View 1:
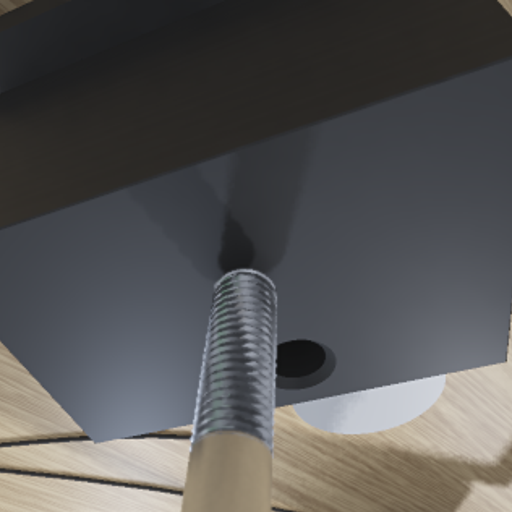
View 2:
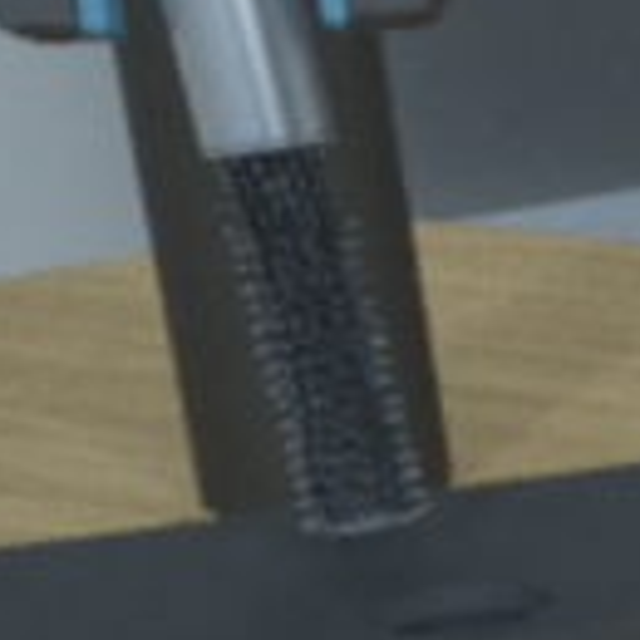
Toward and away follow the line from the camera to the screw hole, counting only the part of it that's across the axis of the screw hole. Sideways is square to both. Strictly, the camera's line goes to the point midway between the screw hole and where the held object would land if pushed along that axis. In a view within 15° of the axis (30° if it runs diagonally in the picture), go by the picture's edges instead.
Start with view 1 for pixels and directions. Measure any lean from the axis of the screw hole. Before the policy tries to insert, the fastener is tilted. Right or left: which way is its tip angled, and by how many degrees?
Right, 4.9 degrees

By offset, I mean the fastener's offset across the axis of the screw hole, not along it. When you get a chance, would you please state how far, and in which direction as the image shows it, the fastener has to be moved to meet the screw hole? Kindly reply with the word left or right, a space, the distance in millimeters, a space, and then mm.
right 9 mm

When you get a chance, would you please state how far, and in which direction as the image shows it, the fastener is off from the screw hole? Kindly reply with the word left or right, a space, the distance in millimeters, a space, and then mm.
left 9 mm

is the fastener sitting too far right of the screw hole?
no

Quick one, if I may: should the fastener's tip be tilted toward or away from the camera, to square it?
Toward

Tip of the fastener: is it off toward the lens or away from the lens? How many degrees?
Away from the lens, 5.3°

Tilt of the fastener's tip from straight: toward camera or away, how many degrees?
Away, 5.3°

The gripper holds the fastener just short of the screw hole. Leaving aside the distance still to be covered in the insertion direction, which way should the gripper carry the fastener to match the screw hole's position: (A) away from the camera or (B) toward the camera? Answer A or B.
A

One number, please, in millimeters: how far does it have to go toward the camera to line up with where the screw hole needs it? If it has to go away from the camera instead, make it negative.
-26 mm

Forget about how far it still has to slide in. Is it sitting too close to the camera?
Yes
